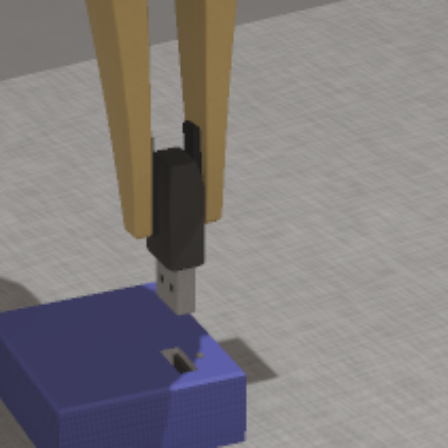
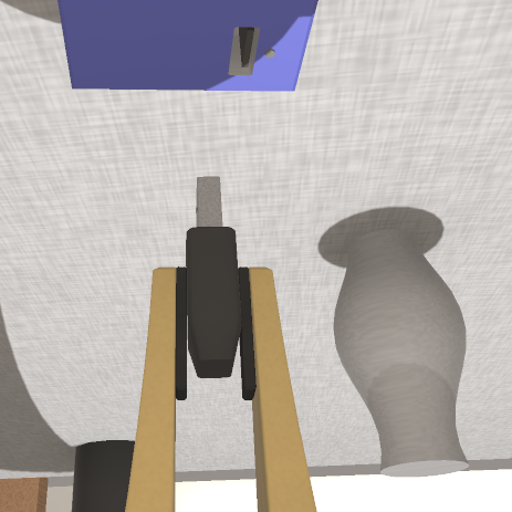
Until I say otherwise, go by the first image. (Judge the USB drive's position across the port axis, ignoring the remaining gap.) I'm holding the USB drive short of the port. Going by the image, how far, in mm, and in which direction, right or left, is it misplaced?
0.9 mm, left
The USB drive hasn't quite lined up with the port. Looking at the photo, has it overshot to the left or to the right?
It has overshot to the left.
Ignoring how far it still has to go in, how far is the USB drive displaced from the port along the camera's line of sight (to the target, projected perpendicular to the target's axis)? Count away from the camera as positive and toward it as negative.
-16.2 mm
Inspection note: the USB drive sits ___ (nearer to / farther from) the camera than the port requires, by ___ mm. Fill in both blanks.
Nearer to, 16.2 mm
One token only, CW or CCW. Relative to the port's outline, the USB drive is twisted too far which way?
CCW
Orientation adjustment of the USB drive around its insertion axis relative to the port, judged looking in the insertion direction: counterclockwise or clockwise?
clockwise
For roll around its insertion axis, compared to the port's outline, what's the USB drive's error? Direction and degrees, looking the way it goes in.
Counterclockwise 2°
